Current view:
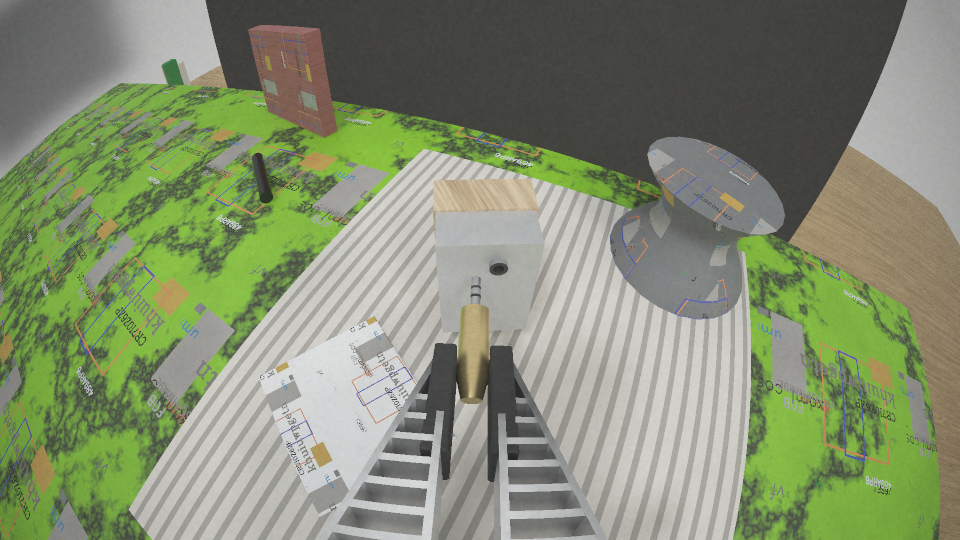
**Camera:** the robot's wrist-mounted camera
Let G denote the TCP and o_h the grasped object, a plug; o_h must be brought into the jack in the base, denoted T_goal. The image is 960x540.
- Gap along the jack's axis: 1.9 mm

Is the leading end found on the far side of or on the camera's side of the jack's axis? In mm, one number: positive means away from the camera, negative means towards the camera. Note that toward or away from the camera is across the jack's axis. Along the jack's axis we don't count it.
1.3
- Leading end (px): (476, 278)

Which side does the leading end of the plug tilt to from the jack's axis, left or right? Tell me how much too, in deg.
Right, 5.7°

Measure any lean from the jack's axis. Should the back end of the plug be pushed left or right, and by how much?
Right, 5.7°
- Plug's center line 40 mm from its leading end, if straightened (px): (484, 382)
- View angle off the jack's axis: 49.6°

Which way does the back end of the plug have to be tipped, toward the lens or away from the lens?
Toward the lens
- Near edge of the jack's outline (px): (498, 265)
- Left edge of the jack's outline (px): (493, 269)
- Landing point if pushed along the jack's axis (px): (476, 273)
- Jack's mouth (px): (498, 269)
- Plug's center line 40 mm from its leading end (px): (472, 385)
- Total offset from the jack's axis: 8.3 mm
